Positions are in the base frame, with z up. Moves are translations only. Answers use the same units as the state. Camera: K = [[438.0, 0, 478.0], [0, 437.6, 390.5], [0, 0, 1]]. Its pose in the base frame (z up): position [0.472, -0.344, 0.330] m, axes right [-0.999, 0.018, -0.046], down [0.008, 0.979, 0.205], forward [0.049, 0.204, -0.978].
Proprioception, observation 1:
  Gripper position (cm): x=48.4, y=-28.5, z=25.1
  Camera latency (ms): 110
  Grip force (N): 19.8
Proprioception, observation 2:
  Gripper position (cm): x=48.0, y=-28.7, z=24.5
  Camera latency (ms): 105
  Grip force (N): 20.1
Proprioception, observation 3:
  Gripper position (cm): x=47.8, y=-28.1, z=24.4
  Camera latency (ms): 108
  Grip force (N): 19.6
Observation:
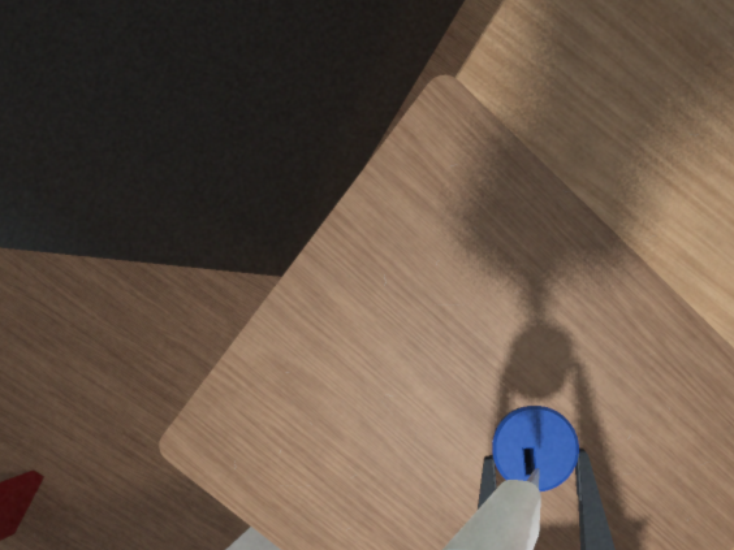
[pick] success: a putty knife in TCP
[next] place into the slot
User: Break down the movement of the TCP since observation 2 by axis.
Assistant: x=-0.2, y=0.6, z=-0.1

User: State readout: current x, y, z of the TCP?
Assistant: x=47.8, y=-28.1, z=24.4

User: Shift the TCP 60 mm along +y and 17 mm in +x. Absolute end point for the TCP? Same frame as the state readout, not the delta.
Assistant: x=49.5, y=-22.1, z=24.4

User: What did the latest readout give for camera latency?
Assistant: 108 ms

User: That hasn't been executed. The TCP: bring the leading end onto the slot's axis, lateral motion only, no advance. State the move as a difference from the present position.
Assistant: x=0.2, y=-0.4, z=-0.1
